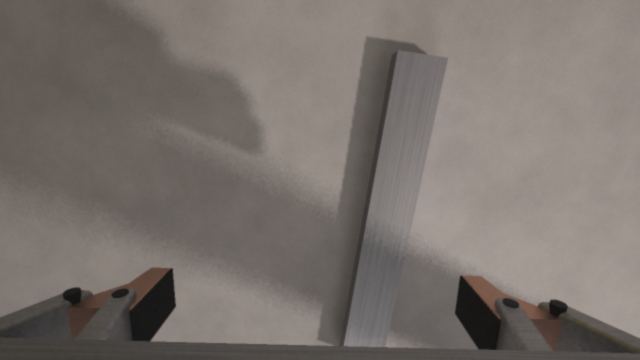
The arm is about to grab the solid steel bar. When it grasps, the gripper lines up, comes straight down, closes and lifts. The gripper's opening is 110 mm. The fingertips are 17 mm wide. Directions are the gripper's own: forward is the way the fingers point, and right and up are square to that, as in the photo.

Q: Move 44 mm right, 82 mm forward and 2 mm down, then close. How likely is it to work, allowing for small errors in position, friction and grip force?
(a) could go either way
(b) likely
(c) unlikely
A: b

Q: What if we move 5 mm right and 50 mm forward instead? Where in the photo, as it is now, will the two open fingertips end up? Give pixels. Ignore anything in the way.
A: (226, 237) and (427, 242)

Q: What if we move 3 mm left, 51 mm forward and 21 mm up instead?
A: (210, 198) and (415, 204)

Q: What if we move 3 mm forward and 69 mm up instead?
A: (162, 103) and (478, 112)

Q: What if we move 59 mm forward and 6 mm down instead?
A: (222, 239) and (412, 244)

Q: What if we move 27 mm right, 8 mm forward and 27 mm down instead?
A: (249, 334) and (502, 340)
